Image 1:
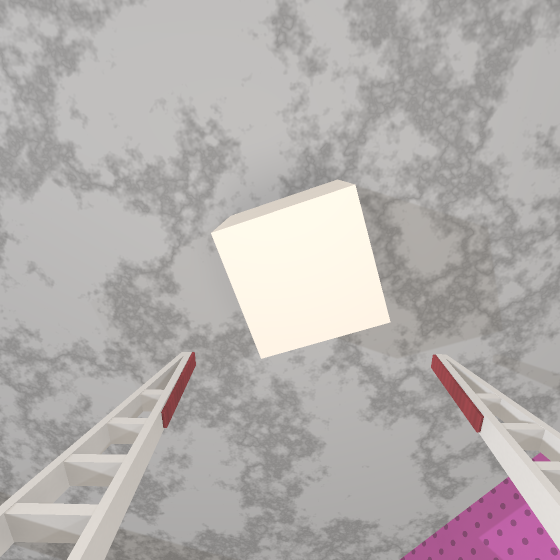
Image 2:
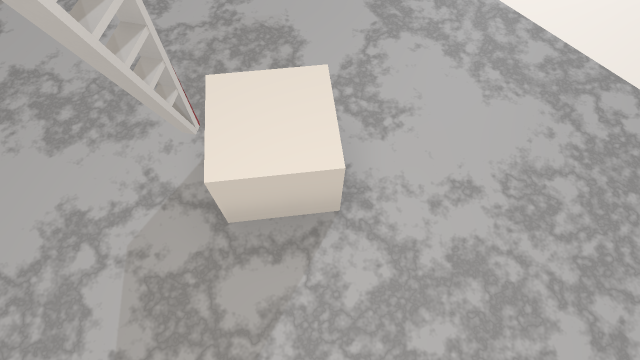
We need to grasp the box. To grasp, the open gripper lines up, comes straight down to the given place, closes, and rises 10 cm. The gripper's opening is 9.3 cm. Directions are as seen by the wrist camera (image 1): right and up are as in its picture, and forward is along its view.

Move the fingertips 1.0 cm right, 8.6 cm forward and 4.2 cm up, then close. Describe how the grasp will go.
A finger hits the box on the way in.

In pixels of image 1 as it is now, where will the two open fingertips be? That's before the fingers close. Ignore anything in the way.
(243, 262) and (388, 263)

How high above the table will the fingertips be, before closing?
2.7 cm
